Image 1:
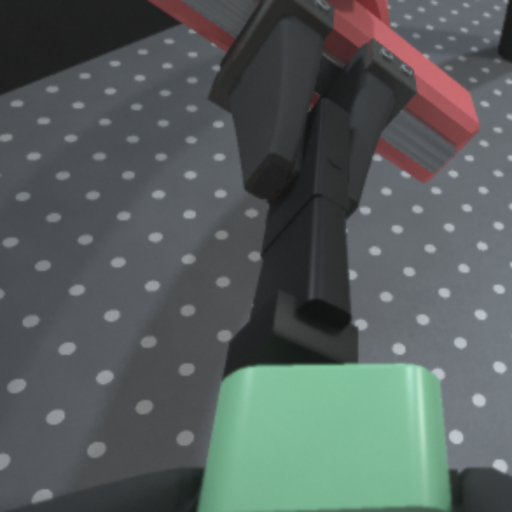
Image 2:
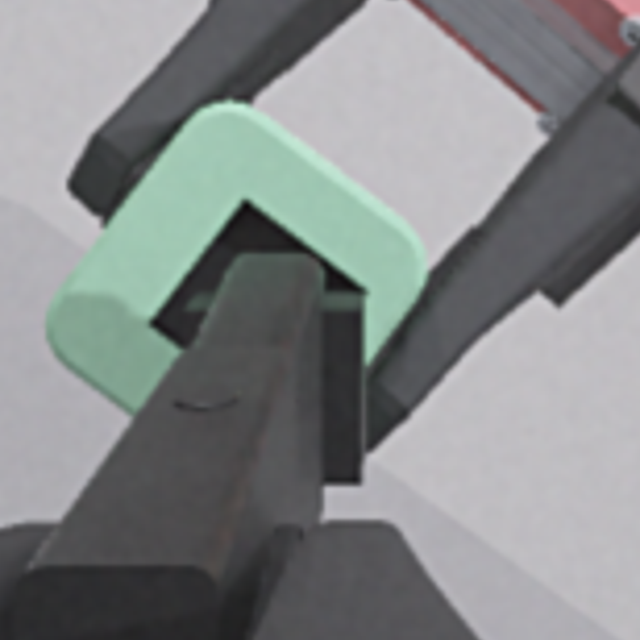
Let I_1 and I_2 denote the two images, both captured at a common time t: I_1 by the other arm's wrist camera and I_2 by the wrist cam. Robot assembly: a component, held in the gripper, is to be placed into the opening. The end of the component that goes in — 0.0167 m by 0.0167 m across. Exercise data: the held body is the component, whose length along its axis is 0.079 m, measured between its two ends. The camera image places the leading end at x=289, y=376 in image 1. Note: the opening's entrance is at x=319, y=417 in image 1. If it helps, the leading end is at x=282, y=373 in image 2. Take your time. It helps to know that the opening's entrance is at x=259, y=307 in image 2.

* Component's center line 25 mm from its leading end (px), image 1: x=299, y=274
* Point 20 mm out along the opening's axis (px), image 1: x=325, y=315
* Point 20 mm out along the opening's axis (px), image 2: x=246, y=330
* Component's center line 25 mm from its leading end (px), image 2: x=254, y=449
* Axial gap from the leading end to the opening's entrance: 9.2 mm
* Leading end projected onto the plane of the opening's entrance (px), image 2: x=285, y=360
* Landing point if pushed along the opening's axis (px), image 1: x=284, y=425
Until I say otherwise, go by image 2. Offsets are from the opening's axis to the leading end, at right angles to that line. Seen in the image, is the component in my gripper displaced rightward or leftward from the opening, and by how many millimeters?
Rightward, 2.9 mm
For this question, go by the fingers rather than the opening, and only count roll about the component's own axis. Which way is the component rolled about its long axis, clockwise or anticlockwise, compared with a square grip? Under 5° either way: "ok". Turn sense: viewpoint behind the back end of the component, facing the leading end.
ok
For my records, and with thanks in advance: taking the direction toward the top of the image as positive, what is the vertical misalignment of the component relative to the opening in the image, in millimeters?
-5.6 mm
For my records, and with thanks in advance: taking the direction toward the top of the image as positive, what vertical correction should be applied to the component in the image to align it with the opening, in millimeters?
+5.6 mm
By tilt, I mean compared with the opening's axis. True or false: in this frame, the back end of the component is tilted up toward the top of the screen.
False
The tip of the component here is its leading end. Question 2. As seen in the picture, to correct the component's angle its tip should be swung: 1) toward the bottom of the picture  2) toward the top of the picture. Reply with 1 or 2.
1
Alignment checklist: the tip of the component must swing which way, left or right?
left
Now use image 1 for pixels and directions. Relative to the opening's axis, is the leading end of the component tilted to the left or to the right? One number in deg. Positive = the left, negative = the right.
0
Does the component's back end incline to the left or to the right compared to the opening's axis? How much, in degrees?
0°
